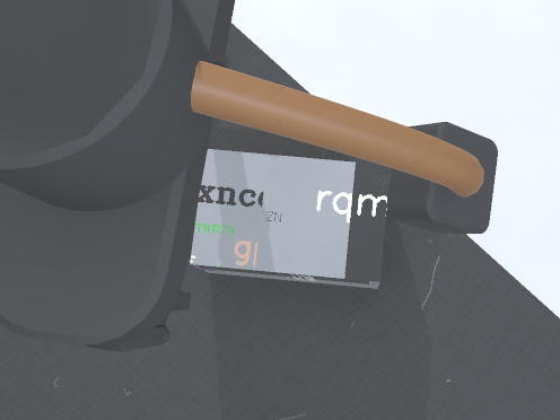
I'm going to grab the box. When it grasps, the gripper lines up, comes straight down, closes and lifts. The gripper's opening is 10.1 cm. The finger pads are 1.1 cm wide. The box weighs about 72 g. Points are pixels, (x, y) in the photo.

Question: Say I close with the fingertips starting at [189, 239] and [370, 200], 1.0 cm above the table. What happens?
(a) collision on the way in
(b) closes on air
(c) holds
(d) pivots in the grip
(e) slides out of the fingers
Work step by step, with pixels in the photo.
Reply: Way in: a finger hits the box at [371, 174].
Answer: a
